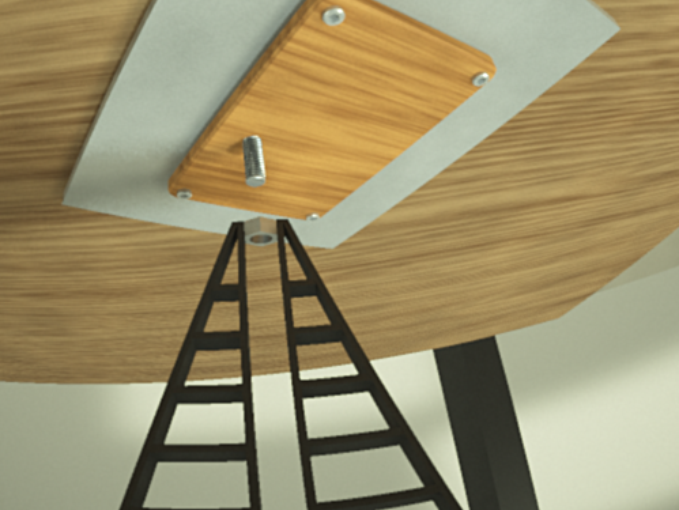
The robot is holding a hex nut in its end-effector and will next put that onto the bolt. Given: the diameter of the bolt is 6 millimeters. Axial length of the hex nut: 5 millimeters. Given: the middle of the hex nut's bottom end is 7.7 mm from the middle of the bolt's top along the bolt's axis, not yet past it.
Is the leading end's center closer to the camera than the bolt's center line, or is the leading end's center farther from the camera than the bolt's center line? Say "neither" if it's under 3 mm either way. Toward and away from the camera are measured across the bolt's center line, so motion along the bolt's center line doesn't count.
Farther
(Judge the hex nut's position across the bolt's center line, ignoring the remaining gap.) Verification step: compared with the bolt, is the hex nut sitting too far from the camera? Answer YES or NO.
YES
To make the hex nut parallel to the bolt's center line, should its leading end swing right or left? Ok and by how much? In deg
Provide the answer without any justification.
Left, 2.4 degrees
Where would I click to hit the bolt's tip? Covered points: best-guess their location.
(255, 182)
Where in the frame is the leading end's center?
(260, 224)
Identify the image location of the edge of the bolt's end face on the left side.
(245, 183)
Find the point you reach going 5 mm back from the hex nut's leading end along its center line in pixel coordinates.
(261, 238)
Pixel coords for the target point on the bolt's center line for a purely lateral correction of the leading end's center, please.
(258, 205)
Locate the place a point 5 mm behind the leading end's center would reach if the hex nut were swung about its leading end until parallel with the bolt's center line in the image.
(261, 238)
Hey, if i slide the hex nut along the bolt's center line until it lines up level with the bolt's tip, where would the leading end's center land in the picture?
(257, 202)
